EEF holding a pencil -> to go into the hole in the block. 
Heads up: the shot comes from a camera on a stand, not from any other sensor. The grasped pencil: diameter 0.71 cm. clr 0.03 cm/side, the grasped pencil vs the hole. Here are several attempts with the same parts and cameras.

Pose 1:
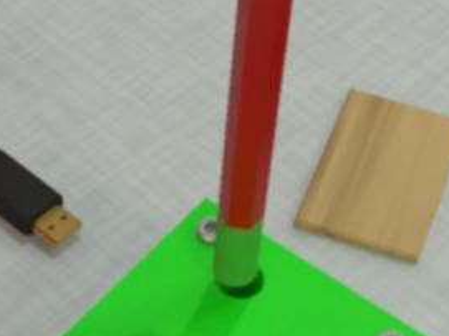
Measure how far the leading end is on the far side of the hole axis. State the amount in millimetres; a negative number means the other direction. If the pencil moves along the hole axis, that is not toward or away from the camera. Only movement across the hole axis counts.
-1.6

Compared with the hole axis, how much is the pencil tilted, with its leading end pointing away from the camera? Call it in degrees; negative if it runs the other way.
-2

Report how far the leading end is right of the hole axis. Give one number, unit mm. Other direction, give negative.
-1.0
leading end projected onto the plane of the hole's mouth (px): (232, 285)
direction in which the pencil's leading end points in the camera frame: [0.03, 0.56, 0.83]
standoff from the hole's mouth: 3.5 mm

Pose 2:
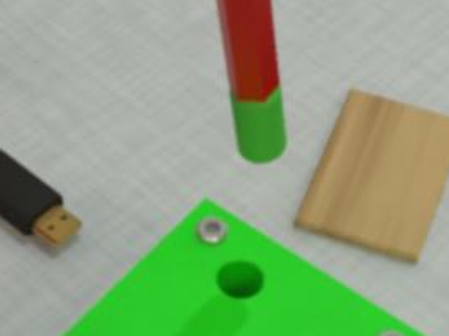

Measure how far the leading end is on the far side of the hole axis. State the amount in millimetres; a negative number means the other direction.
1.4

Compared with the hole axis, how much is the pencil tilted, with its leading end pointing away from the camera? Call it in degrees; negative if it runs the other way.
5

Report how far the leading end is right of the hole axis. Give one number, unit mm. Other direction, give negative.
0.5
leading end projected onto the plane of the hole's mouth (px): (244, 272)
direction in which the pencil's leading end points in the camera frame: [0.20, 0.48, 0.86]
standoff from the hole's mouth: 30.1 mm

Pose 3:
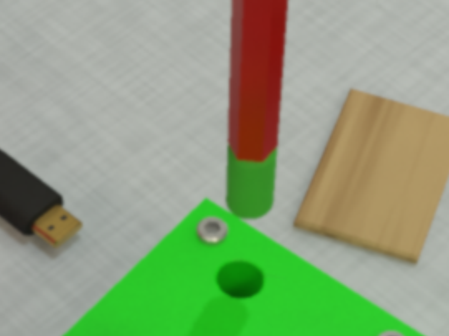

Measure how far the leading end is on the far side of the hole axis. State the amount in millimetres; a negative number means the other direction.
-1.4

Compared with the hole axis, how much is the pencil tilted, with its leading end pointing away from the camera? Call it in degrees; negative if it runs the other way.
4

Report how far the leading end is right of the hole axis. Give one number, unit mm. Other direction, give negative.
-0.2
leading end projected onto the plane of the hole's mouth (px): (237, 285)
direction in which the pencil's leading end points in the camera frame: [0.08, 0.49, 0.87]
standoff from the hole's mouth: 20.6 mm

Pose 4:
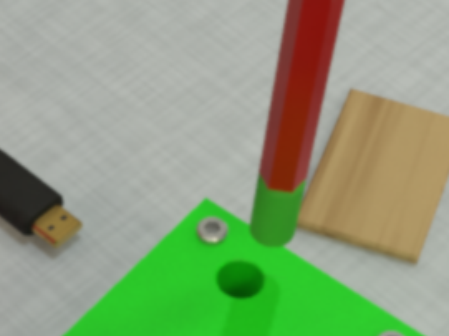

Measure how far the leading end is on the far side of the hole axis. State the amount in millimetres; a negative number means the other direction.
1.3

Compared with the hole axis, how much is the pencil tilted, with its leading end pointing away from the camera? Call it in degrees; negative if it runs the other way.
2

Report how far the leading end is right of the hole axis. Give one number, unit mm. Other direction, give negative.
3.7
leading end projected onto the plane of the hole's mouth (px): (264, 275)
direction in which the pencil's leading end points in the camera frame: [0.01, 0.51, 0.86]
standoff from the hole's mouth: 11.1 mm

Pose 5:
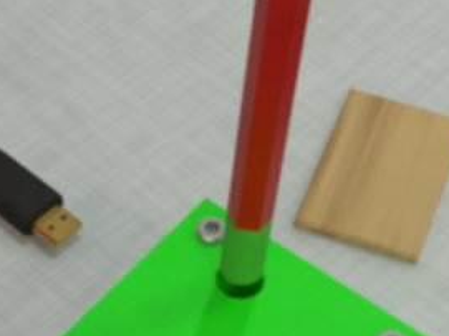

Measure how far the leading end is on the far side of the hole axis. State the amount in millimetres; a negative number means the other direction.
0.0

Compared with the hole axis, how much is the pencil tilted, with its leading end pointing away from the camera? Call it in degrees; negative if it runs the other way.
1

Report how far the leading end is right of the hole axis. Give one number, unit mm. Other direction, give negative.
0.0
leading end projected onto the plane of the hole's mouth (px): (240, 278)
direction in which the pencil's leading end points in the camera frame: [0.01, 0.53, 0.85]
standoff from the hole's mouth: 2.2 mm

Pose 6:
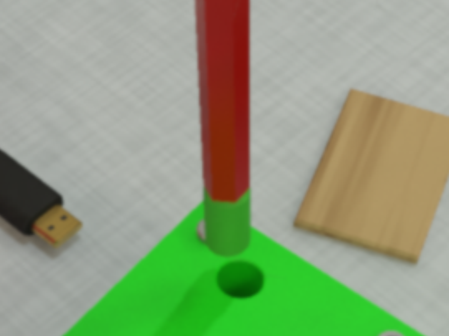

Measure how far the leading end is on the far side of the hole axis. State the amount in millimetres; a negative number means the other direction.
0.5

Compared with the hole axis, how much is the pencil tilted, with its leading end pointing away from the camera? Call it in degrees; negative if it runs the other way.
2

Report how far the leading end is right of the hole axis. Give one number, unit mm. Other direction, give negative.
-2.7
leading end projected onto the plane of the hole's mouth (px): (223, 273)
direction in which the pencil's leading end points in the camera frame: [0.11, 0.51, 0.85]
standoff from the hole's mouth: 8.3 mm

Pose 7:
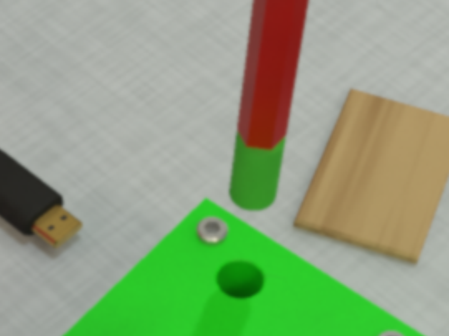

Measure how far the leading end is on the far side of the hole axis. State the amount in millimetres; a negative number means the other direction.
0.0

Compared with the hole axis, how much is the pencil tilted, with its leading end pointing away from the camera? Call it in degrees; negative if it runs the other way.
0

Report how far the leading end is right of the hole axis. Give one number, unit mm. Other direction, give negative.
0.0
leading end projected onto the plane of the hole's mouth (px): (240, 278)
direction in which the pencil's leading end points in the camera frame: [0.02, 0.53, 0.84]
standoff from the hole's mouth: 20.6 mm

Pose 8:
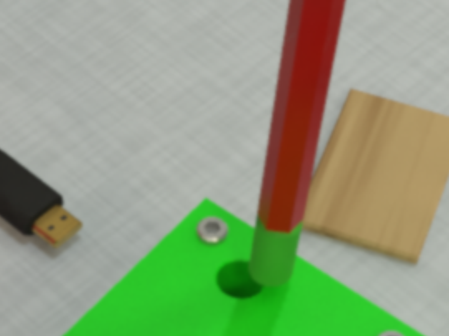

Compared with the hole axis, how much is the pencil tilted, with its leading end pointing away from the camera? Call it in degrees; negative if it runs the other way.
0

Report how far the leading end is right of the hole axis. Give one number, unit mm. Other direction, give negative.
4.6
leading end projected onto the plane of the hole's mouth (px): (269, 278)
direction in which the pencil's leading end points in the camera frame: [0.02, 0.53, 0.84]
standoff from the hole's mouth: 1.6 mm
